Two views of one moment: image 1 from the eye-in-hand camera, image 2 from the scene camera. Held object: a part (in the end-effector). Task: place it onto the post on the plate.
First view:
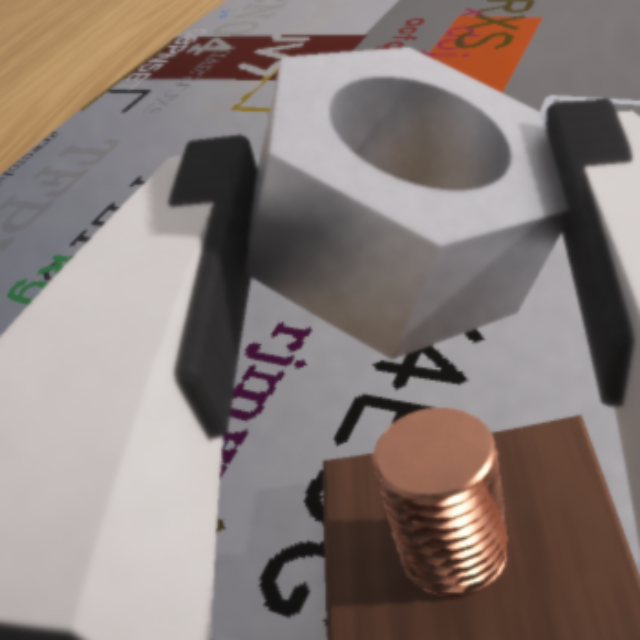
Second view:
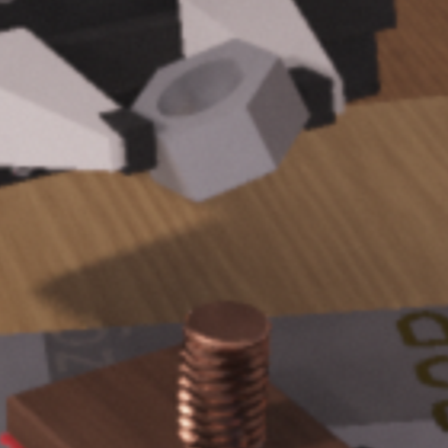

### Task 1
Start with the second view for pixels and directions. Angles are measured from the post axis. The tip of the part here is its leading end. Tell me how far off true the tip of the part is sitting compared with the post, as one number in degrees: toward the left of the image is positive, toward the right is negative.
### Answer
-26°

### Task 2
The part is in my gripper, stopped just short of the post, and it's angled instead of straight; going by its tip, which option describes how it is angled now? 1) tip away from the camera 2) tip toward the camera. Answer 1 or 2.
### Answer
1

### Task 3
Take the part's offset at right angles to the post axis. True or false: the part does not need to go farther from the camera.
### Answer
True
